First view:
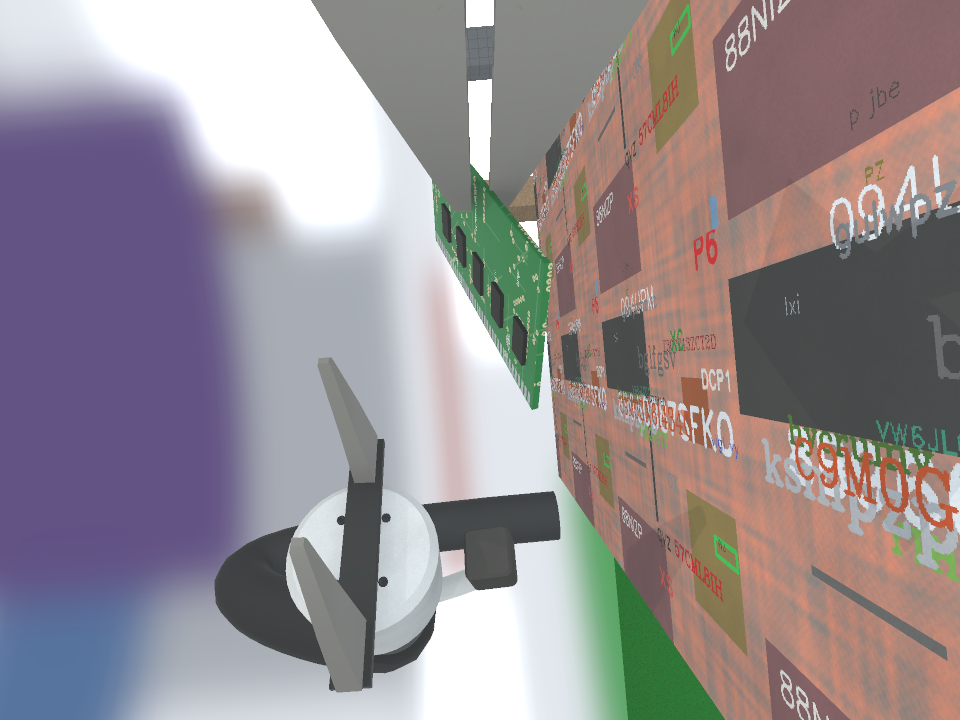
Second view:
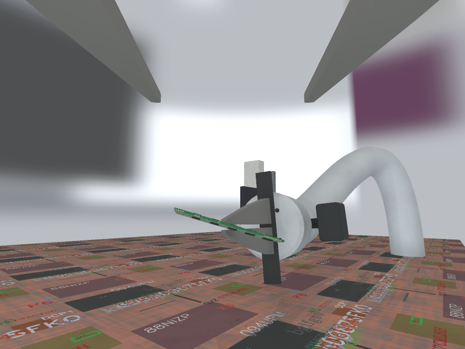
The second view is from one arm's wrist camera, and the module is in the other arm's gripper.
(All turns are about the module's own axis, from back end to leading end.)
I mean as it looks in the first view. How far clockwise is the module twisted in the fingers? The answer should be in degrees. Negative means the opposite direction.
-19

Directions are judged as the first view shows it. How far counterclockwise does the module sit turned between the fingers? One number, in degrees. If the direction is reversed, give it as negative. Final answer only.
+19

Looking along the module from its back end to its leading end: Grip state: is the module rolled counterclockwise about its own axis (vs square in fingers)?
yes

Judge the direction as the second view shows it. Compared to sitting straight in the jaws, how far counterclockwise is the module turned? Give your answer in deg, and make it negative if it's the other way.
-19
